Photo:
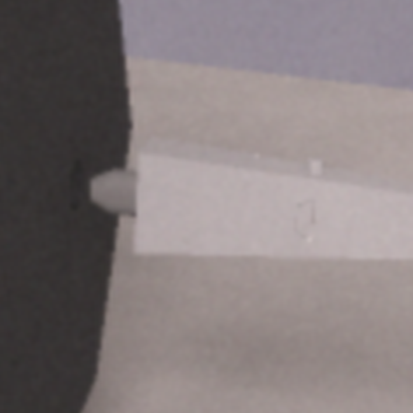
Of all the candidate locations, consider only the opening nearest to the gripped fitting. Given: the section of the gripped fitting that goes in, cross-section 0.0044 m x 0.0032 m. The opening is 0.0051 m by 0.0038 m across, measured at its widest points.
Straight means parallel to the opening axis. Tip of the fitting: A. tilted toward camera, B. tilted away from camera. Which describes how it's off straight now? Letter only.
A

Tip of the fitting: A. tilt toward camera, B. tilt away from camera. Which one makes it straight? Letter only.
B

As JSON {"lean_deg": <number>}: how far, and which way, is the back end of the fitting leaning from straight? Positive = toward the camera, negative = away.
{"lean_deg": -5}
